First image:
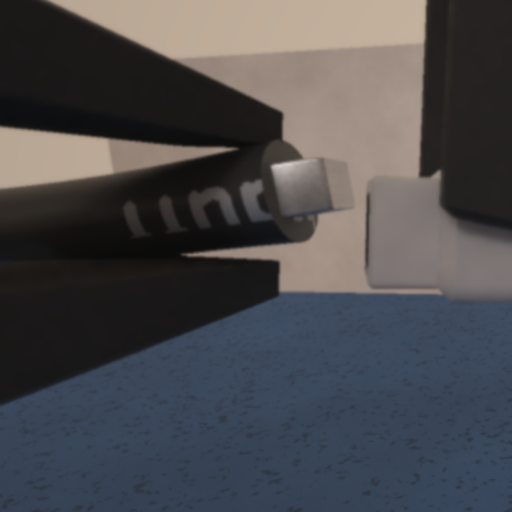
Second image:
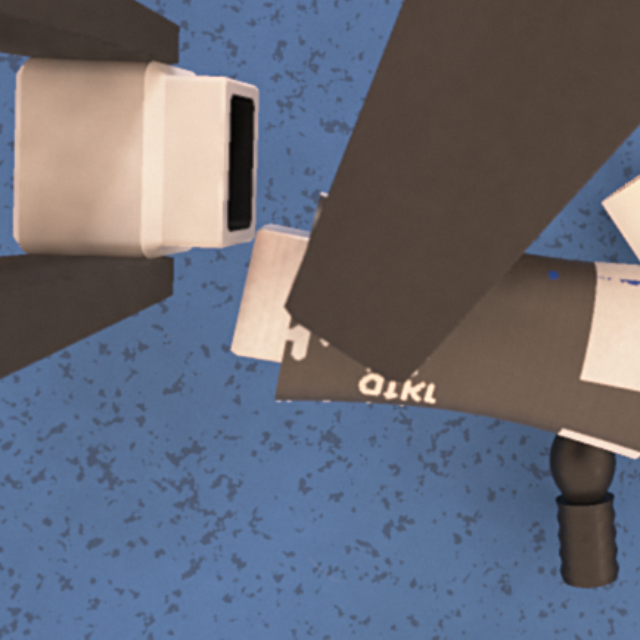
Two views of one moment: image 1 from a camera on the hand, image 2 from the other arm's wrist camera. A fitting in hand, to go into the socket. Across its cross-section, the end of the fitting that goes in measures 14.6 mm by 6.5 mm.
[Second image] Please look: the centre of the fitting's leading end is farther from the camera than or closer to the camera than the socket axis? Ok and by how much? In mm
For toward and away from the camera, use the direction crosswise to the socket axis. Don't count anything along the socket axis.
4.2 mm closer
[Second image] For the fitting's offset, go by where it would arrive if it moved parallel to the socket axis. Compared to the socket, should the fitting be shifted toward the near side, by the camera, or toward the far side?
Toward the far side, 4.2 mm.
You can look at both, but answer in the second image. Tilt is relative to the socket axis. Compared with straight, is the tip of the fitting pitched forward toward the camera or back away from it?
The tip is pitched forward toward the camera.
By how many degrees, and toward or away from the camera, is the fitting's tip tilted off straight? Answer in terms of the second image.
12.8 degrees, toward the camera.
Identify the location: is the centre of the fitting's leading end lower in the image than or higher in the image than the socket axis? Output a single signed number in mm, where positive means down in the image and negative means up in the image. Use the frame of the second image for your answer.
14.5
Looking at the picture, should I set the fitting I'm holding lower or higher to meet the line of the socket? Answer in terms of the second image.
higher
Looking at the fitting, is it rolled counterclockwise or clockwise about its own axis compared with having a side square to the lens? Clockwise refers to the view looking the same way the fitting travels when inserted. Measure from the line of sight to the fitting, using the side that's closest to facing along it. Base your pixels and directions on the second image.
counterclockwise
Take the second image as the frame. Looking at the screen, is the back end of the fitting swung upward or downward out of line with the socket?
downward
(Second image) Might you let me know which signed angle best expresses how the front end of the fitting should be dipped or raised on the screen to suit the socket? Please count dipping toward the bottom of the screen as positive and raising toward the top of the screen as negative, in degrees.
+9.8°
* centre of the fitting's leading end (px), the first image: (340, 183)
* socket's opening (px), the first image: (367, 229)
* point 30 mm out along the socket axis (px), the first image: (44, 220)
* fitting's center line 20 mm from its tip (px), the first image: (171, 210)
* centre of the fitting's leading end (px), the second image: (248, 286)
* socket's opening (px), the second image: (241, 163)
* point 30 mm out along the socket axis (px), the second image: (488, 172)
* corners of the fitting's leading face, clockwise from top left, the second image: (257, 230), (264, 225), (239, 339), (230, 351)
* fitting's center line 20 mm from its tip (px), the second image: (419, 318)
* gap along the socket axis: 3.0 mm
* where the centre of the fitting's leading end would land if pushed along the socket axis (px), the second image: (221, 285)
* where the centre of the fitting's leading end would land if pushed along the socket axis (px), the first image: (366, 185)
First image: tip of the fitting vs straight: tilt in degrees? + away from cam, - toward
-10.9°
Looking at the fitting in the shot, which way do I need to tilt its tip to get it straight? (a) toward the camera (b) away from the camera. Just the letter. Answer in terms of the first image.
b
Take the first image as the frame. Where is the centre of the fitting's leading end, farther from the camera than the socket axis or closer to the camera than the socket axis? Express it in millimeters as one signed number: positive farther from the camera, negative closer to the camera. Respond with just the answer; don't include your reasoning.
14.1
